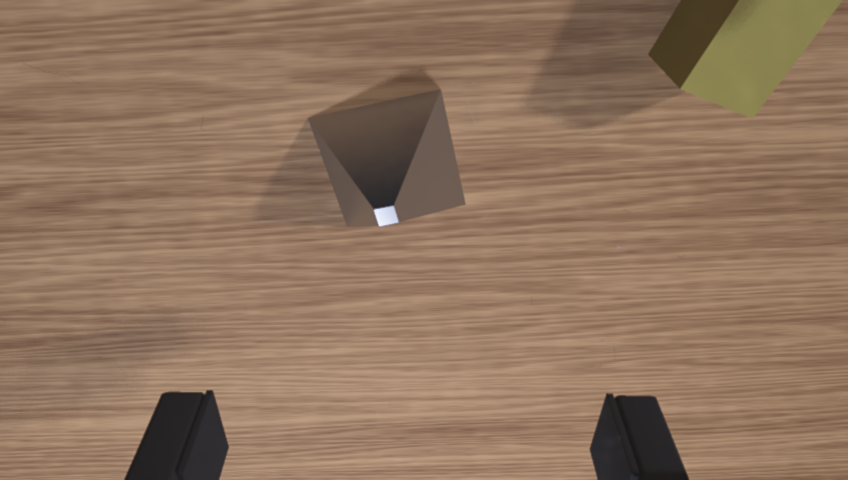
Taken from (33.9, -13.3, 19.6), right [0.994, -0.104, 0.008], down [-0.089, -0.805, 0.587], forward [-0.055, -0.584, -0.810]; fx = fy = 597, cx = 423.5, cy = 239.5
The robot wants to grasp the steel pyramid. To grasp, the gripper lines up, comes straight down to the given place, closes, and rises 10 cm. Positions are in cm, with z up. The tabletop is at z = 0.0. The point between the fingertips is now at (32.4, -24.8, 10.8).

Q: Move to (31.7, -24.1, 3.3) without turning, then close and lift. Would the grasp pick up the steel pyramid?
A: No.

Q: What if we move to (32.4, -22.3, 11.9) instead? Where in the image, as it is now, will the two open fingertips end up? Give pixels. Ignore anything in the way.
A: (168, 384) and (618, 387)

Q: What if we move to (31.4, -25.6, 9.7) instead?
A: (201, 406) and (543, 408)

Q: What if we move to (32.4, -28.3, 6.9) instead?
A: (287, 386) and (560, 388)
